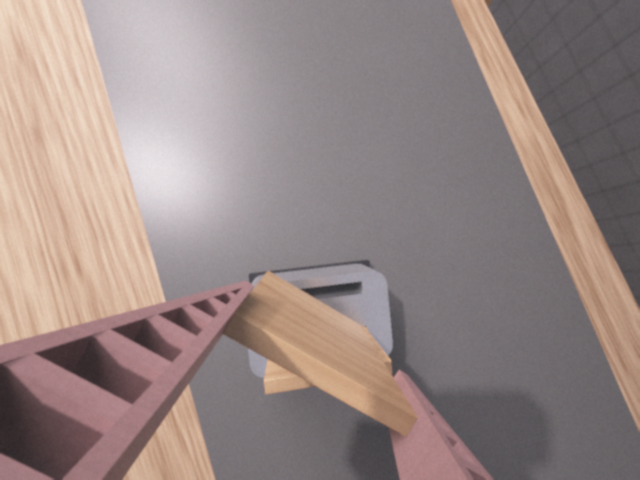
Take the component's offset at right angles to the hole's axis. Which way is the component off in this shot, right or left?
It's off to the left.

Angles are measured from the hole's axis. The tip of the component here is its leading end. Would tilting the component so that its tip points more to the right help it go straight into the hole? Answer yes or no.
no

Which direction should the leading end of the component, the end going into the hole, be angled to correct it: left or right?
left

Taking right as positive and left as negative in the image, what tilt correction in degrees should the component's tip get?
-2°

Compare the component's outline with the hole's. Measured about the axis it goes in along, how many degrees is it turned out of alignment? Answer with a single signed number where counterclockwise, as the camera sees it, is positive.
-37 degrees

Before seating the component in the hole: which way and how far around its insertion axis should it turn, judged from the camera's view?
counterclockwise 37°
